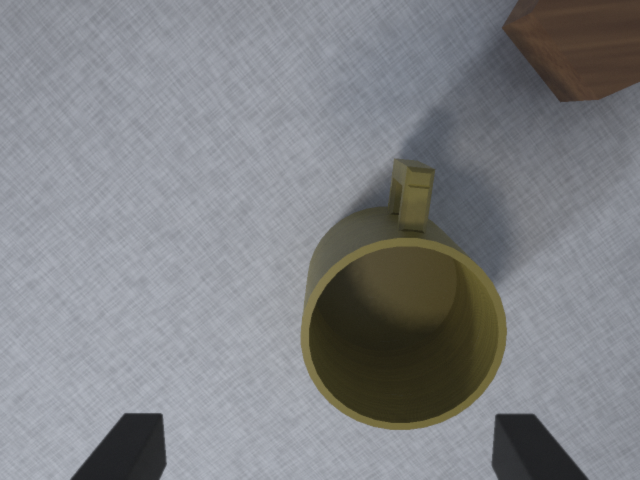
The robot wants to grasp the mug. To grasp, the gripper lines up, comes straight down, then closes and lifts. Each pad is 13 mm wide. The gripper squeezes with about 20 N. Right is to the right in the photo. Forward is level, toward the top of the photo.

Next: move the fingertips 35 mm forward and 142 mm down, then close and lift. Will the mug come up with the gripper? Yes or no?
No

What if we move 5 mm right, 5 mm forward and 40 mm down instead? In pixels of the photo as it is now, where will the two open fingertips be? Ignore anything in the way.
[222, 340] and [467, 340]

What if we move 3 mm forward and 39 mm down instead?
[205, 350] and [451, 350]

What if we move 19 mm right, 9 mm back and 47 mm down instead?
[275, 376] and [506, 377]

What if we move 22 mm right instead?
[267, 440] and [597, 441]

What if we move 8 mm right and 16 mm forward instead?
[198, 370] and [538, 371]

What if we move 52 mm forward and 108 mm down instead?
[239, 155] and [418, 154]
